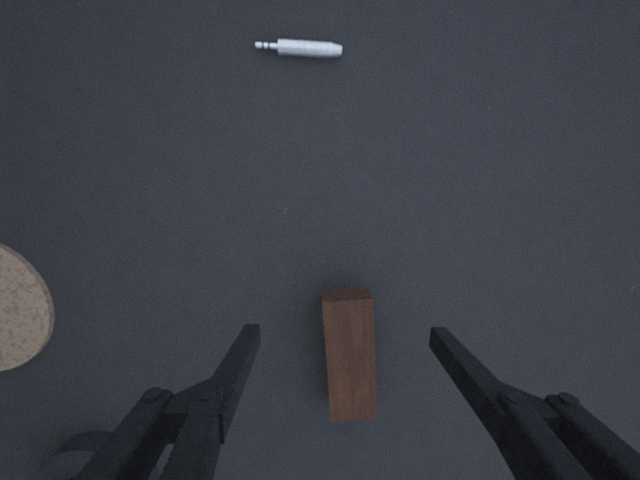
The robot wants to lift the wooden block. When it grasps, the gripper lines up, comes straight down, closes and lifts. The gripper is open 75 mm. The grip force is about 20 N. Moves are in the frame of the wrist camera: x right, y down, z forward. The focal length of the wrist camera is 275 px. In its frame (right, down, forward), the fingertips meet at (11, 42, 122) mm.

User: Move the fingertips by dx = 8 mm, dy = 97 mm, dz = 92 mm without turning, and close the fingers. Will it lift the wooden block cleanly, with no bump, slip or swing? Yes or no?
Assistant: No
